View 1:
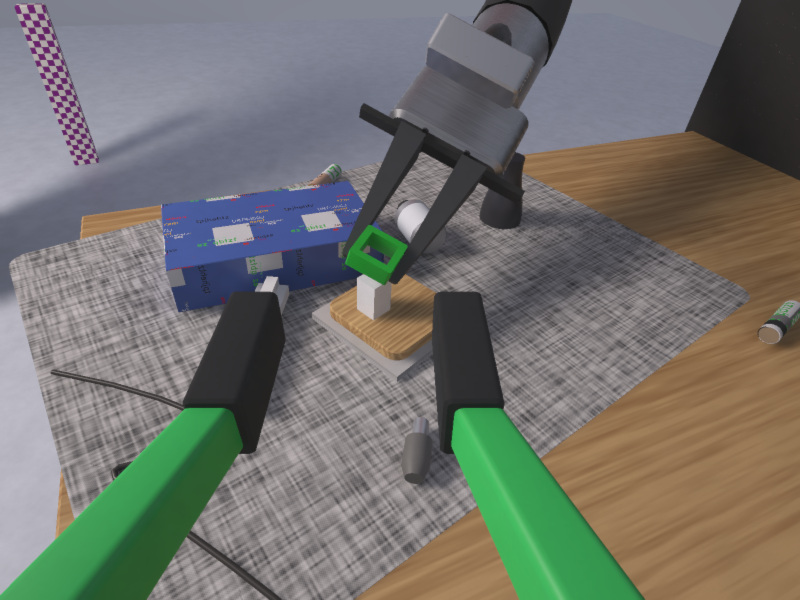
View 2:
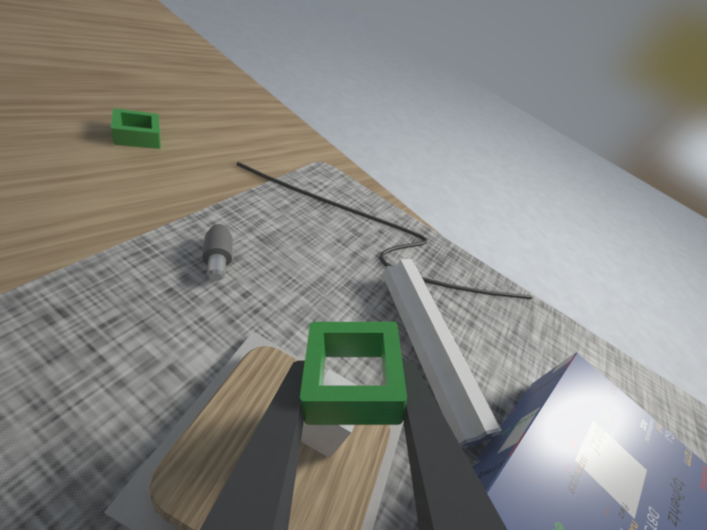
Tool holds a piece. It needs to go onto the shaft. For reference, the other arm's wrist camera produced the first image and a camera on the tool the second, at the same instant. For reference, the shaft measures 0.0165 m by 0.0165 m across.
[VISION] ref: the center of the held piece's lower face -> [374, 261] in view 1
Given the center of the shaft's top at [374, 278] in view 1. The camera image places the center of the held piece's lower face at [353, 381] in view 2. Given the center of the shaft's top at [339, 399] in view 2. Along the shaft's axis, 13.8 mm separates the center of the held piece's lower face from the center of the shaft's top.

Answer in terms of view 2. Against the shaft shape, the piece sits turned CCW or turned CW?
CCW
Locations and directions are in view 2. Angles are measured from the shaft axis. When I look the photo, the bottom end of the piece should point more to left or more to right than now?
left
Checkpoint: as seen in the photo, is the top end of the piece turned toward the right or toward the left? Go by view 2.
left
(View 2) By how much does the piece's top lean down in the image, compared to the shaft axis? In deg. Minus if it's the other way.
-6.5
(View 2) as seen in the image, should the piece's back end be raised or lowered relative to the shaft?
it should be lowered.
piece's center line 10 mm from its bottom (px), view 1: [378, 251]
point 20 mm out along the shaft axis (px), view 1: [375, 253]
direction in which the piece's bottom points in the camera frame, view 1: [-0.30, 0.58, 0.76]
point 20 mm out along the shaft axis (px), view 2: [357, 371]
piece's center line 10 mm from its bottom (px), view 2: [353, 362]
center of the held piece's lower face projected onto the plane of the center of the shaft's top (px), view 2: [341, 399]
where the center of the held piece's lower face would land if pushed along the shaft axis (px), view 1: [373, 277]
